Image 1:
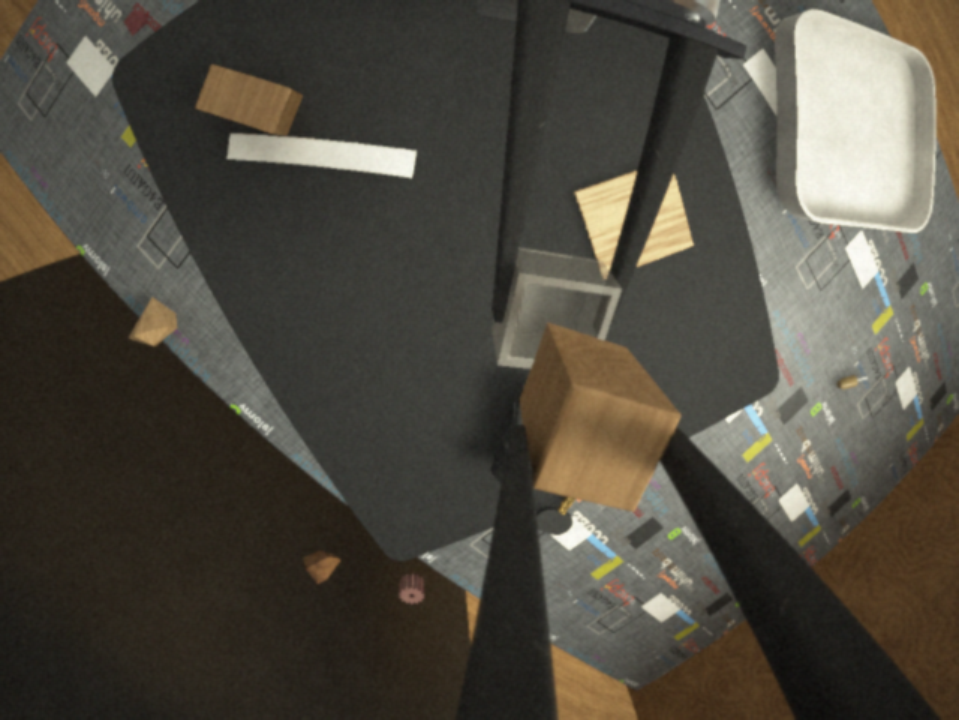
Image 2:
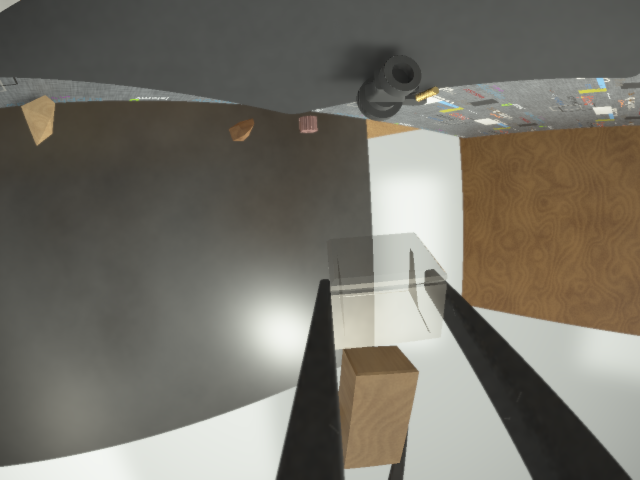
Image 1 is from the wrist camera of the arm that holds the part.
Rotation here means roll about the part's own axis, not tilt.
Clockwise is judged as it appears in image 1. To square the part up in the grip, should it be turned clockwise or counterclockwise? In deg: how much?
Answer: counterclockwise, 23°

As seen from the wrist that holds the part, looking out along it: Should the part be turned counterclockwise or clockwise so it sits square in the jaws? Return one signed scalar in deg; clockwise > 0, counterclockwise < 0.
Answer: -23

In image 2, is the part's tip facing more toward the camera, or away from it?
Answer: toward
